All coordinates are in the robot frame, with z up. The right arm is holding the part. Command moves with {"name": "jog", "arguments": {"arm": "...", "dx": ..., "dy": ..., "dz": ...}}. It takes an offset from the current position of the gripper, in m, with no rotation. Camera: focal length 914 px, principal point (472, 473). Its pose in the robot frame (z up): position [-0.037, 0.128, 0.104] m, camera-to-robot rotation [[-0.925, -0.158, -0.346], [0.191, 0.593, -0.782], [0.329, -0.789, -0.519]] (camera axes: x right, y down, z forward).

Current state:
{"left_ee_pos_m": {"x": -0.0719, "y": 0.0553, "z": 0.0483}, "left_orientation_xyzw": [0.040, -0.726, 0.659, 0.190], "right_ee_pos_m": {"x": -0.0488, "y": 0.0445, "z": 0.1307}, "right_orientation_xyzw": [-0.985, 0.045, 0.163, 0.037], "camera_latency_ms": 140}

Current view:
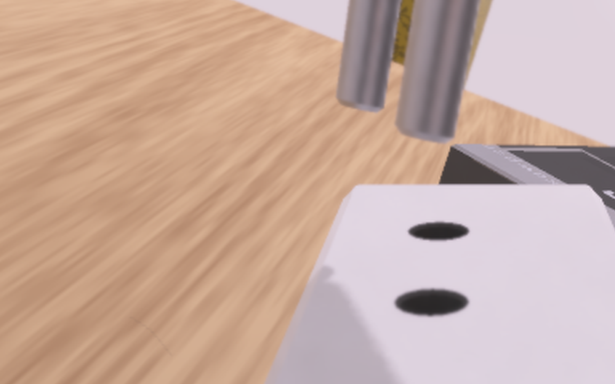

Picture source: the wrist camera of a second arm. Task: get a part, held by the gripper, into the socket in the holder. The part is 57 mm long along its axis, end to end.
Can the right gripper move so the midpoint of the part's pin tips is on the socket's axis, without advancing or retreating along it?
{"name": "jog", "arguments": {"arm": "right", "dx": -0.0039, "dy": -0.0025, "dz": 0.0011}}
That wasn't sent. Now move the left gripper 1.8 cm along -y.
{"name": "jog", "arguments": {"arm": "left", "dx": 0.0000, "dy": -0.0180, "dz": 0.0000}}
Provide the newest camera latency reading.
140 ms
